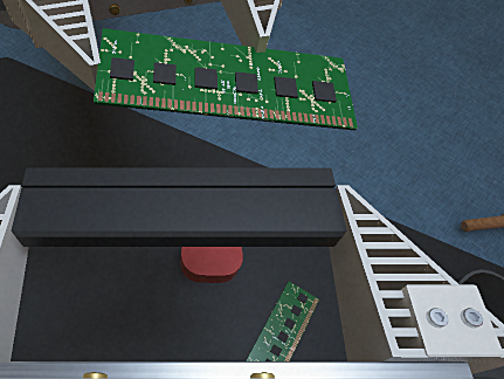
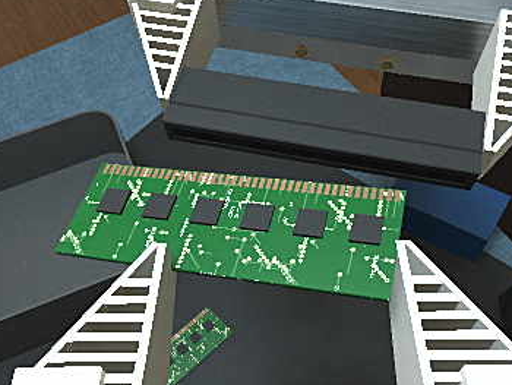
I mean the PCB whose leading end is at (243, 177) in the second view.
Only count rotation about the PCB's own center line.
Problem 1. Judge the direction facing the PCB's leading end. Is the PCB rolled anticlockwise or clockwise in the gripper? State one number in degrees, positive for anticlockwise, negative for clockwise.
-7
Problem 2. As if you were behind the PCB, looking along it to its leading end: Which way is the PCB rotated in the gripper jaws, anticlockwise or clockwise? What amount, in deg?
Anticlockwise, 7 degrees
